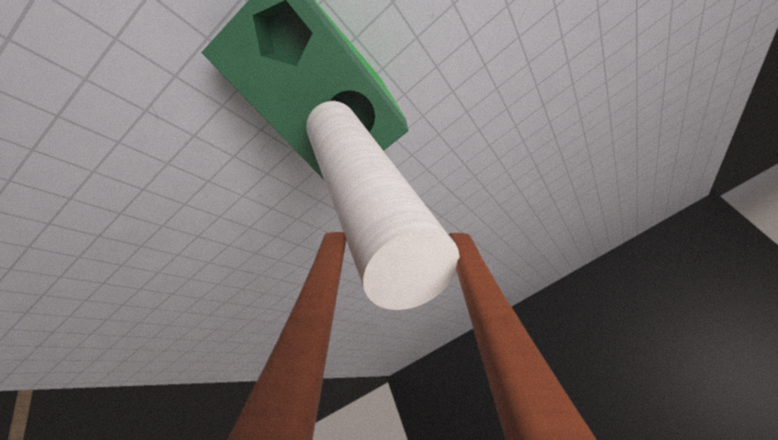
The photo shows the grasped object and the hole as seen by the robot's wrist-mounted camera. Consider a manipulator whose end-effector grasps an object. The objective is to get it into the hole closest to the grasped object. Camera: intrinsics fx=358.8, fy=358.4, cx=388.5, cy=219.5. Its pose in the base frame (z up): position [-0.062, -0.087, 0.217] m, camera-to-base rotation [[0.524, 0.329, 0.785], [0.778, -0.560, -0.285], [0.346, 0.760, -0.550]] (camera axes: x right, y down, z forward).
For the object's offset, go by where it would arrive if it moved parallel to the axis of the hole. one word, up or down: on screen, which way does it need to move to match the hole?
up

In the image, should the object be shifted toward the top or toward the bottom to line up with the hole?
Toward the top

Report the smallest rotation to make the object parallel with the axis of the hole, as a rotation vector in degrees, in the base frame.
[8, -15, 5]

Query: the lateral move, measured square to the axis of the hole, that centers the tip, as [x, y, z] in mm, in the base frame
[2.6, 8.0, 1.7]

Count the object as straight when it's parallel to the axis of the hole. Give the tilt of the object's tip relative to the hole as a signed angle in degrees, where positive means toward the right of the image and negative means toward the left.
-17°

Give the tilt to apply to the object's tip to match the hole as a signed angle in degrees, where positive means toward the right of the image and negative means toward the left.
+17°

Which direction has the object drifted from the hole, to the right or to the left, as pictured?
It has drifted to the left.

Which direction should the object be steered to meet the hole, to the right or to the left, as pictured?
It should be steered to the right.

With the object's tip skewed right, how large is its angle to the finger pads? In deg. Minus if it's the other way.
-17

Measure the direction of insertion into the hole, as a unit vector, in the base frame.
[0.53, 0.00, -0.85]

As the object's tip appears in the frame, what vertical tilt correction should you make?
Tip tilted down

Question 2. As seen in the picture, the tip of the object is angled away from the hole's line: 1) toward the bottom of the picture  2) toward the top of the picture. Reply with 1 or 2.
2

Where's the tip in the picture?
(332,127)

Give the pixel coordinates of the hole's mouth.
(350,116)

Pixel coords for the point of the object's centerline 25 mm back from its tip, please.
(342,144)

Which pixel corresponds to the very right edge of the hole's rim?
(375,116)

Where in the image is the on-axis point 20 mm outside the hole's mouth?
(347,124)

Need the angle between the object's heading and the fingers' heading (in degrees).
18

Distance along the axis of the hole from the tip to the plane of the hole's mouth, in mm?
Hard to tell from nearly end-on: roughly 0 to 22 mm. A look from the side would settle it.

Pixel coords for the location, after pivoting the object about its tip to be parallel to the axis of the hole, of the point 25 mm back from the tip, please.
(325,140)

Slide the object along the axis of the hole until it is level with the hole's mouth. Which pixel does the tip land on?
(335,121)
